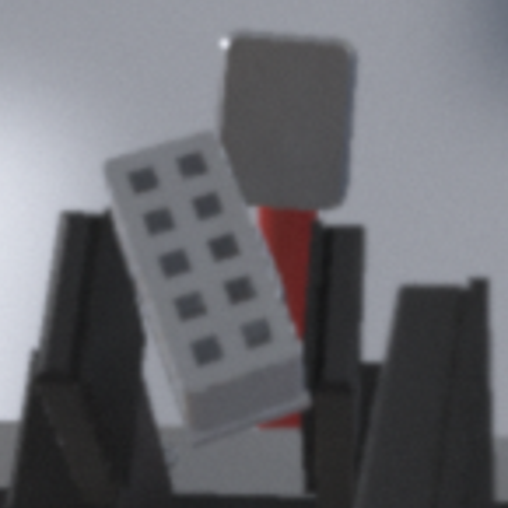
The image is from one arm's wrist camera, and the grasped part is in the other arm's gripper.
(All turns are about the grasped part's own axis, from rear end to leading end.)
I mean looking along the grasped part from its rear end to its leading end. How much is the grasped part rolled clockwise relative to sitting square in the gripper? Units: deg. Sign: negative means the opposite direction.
24
